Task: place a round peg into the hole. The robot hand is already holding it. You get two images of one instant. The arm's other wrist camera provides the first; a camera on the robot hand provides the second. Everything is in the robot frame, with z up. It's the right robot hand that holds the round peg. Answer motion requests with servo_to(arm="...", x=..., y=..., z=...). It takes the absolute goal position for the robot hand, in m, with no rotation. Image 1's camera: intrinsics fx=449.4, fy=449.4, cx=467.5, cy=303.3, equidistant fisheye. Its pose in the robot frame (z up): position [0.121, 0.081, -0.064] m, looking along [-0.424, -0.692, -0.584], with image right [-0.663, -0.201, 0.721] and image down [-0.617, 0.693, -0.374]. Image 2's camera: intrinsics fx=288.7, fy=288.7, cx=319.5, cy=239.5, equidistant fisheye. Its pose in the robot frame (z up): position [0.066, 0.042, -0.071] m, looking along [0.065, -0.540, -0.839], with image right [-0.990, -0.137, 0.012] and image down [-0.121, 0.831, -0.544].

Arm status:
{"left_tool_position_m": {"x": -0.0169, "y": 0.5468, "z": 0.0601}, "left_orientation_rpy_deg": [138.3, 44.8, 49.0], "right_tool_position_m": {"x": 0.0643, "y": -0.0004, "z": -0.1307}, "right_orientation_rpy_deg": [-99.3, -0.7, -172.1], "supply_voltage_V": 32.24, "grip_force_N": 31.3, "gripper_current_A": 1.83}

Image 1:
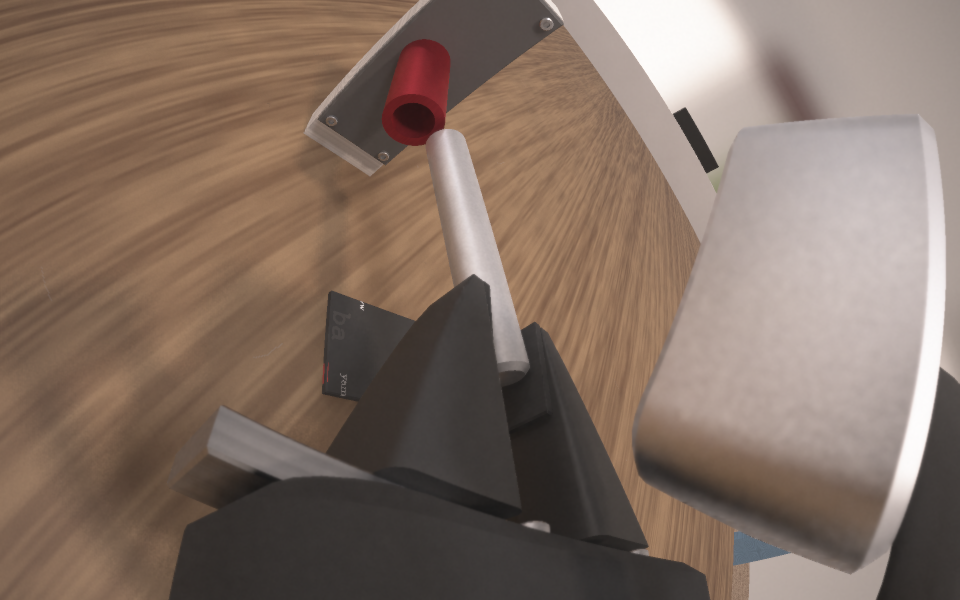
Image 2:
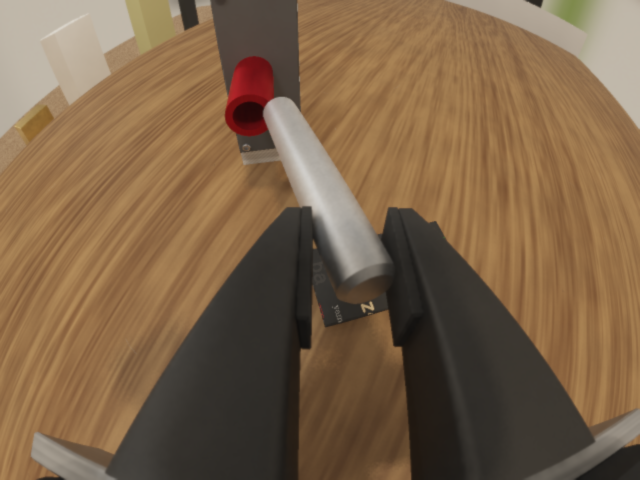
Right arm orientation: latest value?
[-99.3, -0.7, -172.1]
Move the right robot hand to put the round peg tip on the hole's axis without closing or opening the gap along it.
servo_to(arm="right", x=0.0770, y=0.0033, z=-0.1332)
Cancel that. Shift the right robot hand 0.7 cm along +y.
servo_to(arm="right", x=0.0643, y=0.0066, z=-0.1307)
